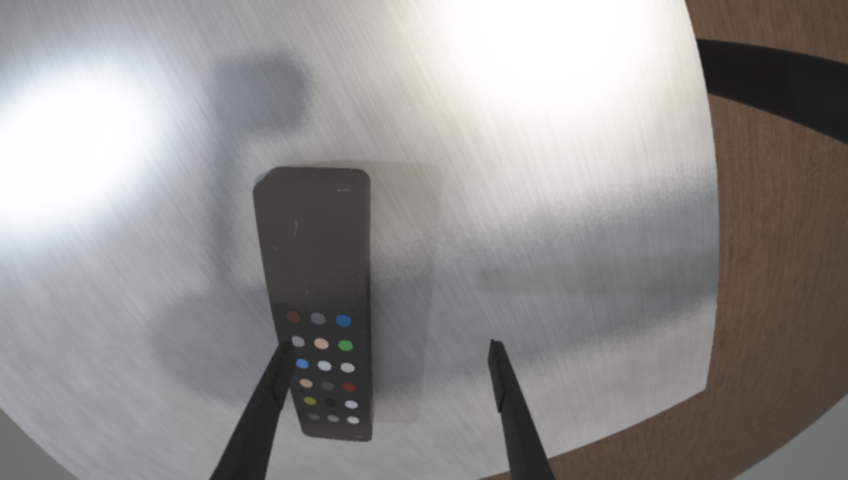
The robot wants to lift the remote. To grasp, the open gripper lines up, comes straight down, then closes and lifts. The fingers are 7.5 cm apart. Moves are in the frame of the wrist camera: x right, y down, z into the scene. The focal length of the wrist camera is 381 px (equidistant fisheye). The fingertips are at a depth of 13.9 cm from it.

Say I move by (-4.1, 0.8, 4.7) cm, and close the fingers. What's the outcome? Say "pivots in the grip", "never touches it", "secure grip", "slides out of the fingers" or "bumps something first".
secure grip

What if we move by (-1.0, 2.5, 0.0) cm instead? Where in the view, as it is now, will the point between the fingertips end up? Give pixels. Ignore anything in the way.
(365, 410)

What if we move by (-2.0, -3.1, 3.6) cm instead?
(352, 263)

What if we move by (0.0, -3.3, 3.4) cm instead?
(396, 260)
